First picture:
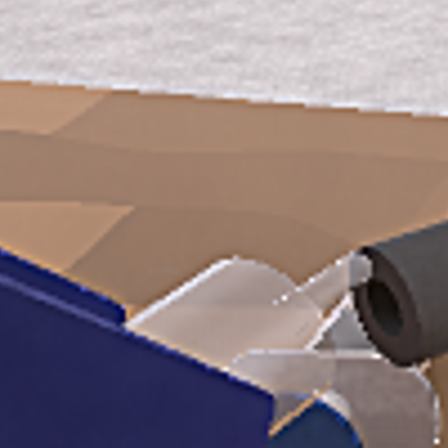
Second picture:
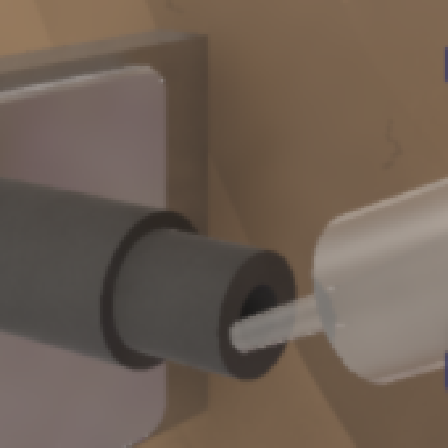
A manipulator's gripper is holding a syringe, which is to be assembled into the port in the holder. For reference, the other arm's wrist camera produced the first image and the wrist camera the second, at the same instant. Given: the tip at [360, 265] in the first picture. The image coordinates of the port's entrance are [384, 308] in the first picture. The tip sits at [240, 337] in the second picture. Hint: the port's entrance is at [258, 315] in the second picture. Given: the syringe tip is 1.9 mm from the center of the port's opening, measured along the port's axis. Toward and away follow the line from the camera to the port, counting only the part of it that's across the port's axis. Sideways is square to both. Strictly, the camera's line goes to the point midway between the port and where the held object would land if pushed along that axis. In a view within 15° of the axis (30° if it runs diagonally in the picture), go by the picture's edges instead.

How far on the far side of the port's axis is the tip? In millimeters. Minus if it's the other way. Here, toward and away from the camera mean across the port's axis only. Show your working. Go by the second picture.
The second picture: tip at [240, 337], port at [258, 315]
The first picture: tip at [360, 265], port at [384, 308]
Let g be the gap along the axis, d the offset away from the second picture's camera, and s the offset downward in the second picture
s ≈ 2.6 mm
In the second picture it looks -1.4 mm out along the axis: 0.81 g + 0.59 d - 0.01 s = -1.4
In the first picture it looks -5.1 mm across the axis (down is positive): 0.64 d - 0.77 s = -5.1
Solving: g = 1.8 mm, d = -4.8 mm
Answer: -4.8
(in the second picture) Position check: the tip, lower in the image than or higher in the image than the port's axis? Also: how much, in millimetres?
2.6 mm lower
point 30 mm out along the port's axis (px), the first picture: [130, 395]
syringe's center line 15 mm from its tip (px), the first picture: [278, 324]
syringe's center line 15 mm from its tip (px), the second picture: [350, 302]
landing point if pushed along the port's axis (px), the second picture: [226, 333]
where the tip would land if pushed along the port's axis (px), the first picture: [375, 260]
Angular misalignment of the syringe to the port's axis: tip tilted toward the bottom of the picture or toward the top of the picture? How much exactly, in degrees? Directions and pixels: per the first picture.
12° up
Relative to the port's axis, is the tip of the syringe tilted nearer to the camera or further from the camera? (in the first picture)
further
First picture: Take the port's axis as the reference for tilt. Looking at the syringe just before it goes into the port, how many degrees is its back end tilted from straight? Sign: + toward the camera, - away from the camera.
+21°
